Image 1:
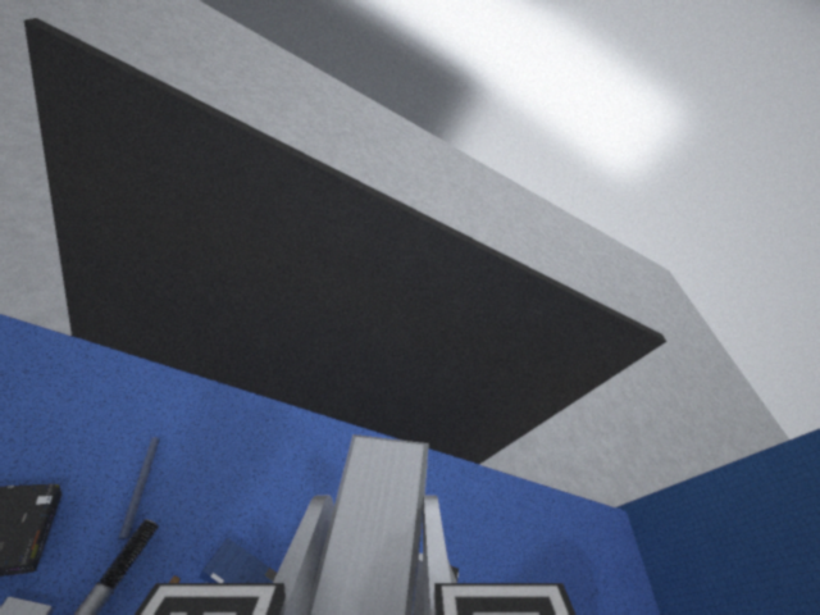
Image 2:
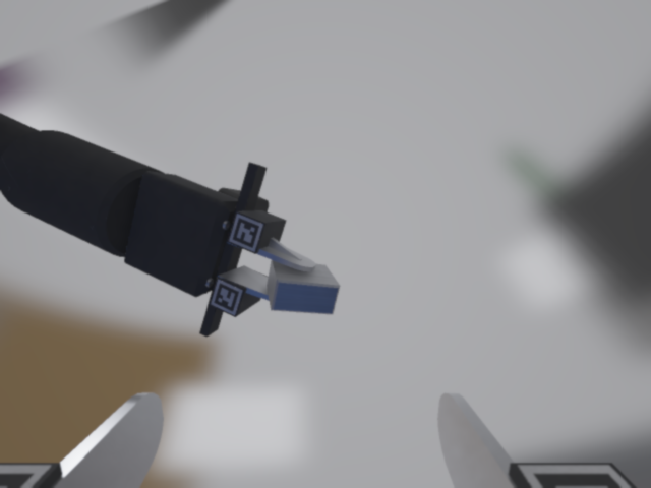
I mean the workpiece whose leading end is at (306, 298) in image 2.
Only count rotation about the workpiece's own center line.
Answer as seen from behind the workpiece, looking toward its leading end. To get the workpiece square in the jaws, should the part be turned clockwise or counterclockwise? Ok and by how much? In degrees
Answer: counterclockwise, 7°

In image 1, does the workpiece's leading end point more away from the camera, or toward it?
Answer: away

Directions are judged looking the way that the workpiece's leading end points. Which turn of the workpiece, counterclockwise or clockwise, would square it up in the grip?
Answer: counterclockwise
